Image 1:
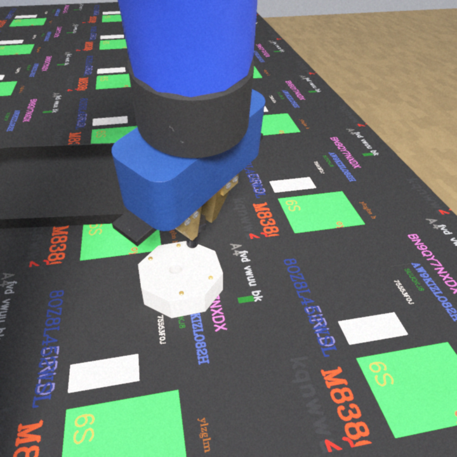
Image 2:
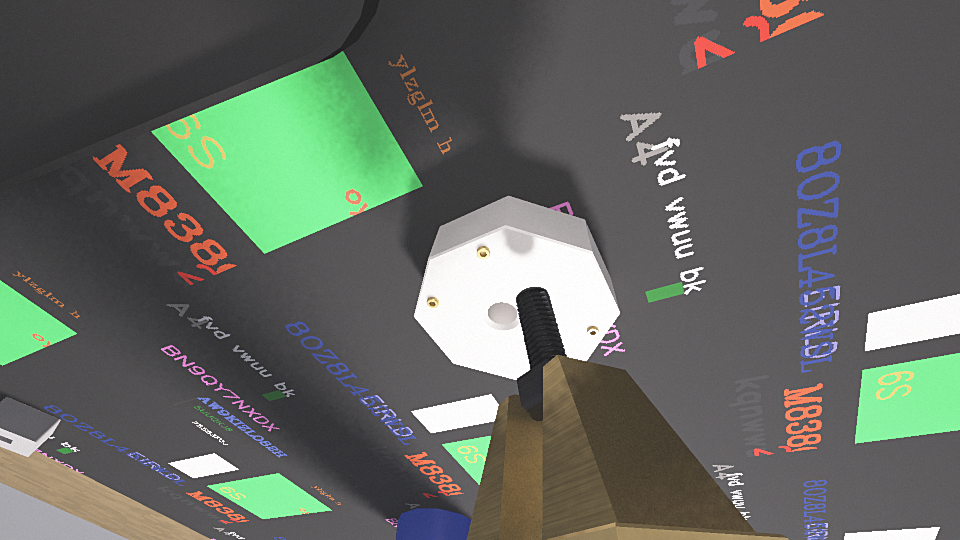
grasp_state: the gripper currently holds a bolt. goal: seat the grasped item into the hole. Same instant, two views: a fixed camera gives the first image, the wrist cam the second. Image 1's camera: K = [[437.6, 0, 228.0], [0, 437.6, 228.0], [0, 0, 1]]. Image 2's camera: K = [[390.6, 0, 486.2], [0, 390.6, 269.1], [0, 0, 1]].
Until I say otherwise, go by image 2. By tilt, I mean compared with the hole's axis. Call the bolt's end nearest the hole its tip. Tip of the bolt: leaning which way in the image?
Left

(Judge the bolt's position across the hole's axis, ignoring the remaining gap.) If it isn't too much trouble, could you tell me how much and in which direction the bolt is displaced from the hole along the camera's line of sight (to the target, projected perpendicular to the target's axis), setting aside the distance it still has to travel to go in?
19 mm toward the camera

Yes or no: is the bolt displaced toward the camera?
Yes

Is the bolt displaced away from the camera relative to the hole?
No

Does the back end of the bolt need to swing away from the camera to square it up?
No

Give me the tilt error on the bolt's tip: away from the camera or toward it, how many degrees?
Toward the camera, 11°

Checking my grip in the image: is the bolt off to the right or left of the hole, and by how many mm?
Right, 9 mm

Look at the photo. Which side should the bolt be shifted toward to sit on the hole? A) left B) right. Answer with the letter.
A

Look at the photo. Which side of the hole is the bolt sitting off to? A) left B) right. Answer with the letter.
B
